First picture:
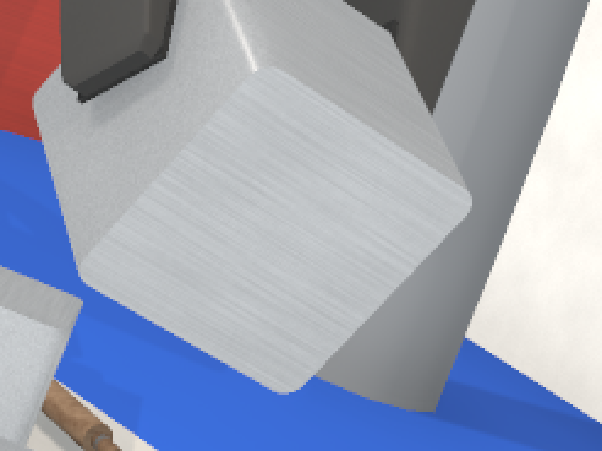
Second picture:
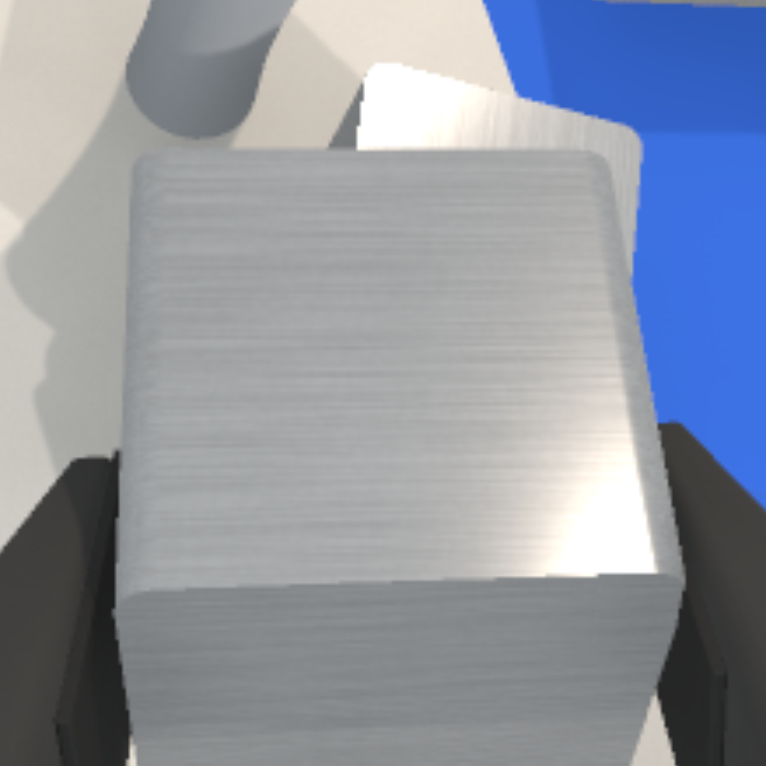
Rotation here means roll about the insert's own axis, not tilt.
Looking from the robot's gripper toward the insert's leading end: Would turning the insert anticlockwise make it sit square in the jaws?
yes
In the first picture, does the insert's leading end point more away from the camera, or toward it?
toward
